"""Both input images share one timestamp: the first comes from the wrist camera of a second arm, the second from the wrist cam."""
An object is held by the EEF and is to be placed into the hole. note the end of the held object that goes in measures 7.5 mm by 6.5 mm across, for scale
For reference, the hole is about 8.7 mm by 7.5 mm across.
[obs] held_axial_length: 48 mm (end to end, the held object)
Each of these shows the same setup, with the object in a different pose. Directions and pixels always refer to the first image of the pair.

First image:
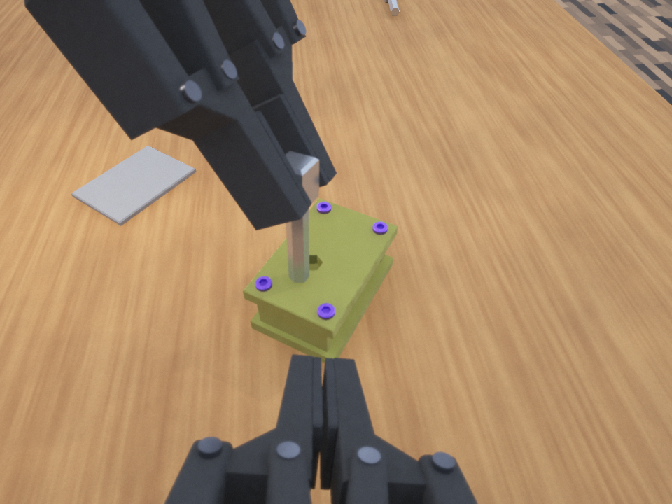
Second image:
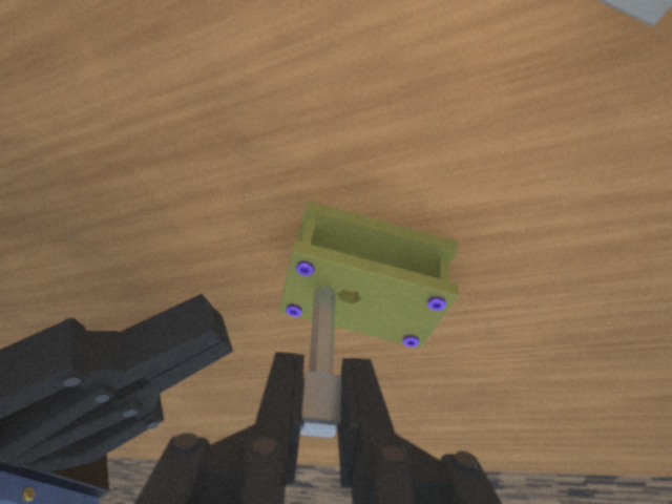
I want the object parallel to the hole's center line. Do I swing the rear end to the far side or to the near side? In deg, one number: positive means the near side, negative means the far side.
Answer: +7.6
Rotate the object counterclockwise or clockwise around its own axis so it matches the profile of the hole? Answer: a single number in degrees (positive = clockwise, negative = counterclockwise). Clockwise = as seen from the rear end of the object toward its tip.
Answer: +1.8
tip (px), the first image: (299, 276)
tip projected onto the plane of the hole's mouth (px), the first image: (299, 278)

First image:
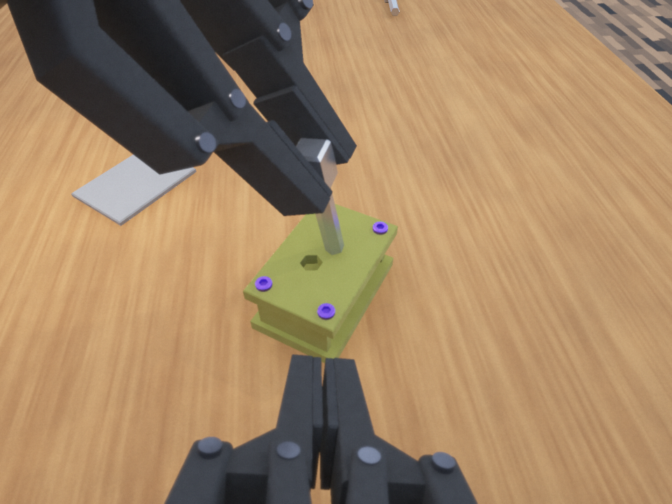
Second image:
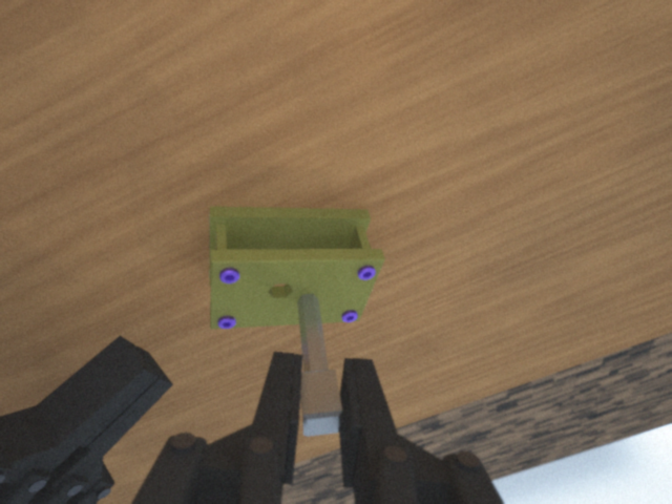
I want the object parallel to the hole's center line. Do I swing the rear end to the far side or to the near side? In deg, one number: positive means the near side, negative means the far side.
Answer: -0.7
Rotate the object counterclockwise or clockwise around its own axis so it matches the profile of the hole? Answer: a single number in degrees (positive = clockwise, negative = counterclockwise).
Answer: +9.4
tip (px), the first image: (334, 248)
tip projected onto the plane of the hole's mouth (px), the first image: (334, 249)

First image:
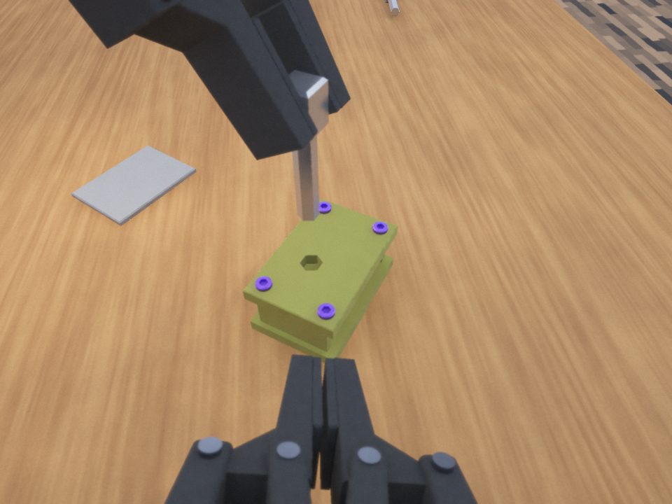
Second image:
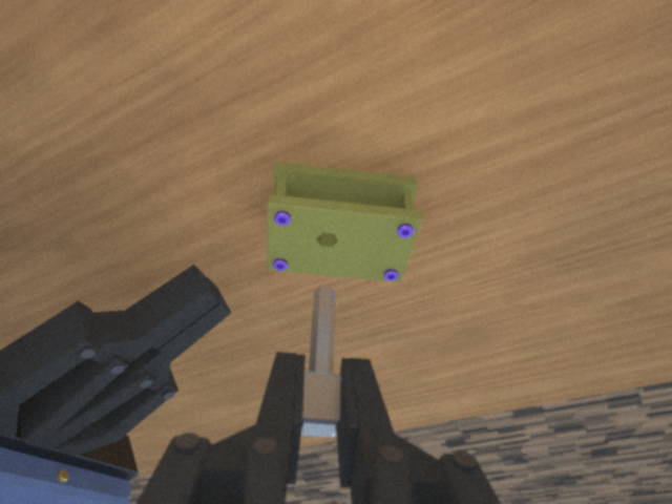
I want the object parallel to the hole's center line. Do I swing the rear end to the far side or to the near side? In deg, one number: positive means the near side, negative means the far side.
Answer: 0.0
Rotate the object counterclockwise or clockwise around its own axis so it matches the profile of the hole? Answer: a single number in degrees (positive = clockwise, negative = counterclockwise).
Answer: 0.0
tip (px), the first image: (308, 214)
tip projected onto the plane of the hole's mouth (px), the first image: (311, 262)

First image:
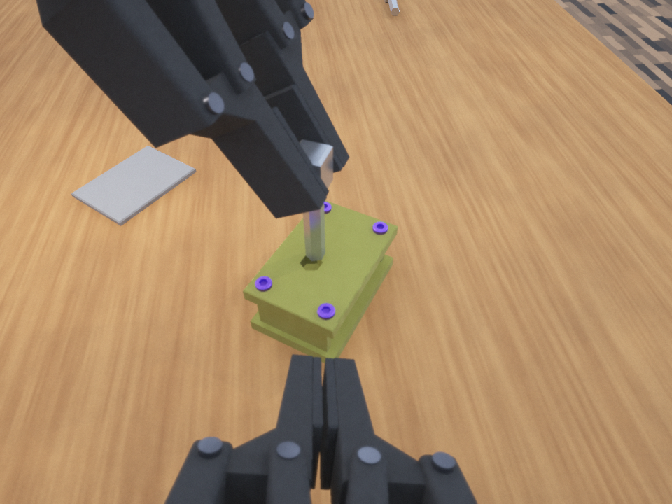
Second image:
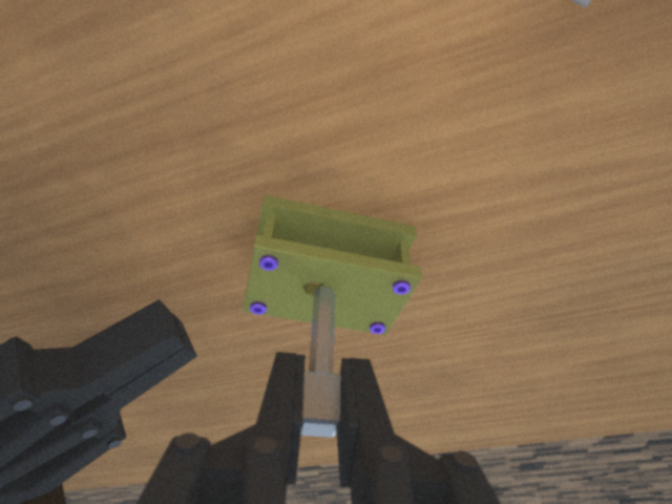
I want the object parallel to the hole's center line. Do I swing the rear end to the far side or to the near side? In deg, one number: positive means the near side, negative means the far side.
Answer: 0.0
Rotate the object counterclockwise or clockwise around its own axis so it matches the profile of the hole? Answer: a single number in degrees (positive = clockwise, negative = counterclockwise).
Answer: +7.8
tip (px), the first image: (315, 254)
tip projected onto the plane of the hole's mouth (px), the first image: (315, 256)
